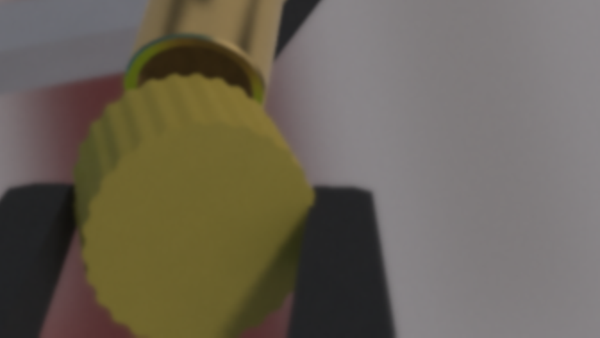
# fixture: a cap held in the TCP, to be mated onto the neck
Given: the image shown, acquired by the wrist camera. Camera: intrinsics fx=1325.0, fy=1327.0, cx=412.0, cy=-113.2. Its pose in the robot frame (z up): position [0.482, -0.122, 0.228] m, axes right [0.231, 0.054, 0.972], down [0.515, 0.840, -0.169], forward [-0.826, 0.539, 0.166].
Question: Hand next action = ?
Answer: Tilt the cap's rear end 12° left and 28° to the far side, pivoting on its leading end. Move the cap 0.7 mm left and 2.0 mm to the near side. Then guide it straight on.

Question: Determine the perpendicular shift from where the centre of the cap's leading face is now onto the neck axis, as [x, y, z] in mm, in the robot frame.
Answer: [0.0, -2.1, 0.0]

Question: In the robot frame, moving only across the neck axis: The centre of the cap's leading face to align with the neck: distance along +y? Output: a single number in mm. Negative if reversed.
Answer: -2.1
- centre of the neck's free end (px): [194, 90]
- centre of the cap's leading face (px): [180, 176]
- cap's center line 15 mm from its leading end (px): [200, 229]
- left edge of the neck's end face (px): [124, 75]
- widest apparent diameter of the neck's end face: 143 px
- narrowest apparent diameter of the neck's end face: 106 px
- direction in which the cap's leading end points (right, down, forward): [-0.30, -0.15, 0.94]
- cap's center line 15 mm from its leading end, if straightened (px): [154, 284]
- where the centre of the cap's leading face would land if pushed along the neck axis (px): [197, 104]
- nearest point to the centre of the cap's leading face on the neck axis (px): [177, 162]
